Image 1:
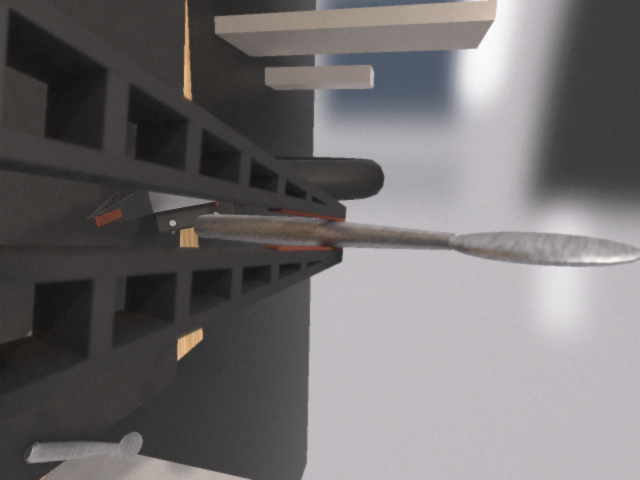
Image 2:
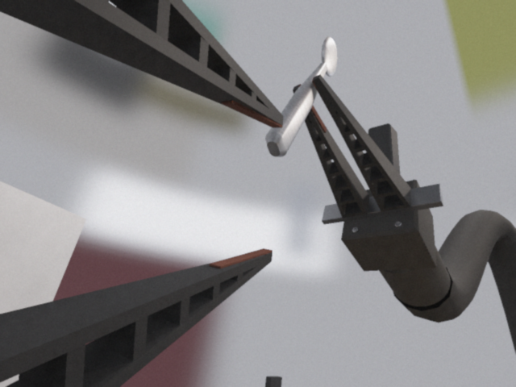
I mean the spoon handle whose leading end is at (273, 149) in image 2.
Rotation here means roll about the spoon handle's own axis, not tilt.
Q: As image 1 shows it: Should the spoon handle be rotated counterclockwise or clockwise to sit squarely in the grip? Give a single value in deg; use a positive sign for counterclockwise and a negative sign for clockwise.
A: -12

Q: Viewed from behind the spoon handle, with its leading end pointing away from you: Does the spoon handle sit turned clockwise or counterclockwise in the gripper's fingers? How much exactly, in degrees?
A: counterclockwise, 12 degrees

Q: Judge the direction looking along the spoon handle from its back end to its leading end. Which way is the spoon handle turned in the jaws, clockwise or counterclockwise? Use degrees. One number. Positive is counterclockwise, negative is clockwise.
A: +12
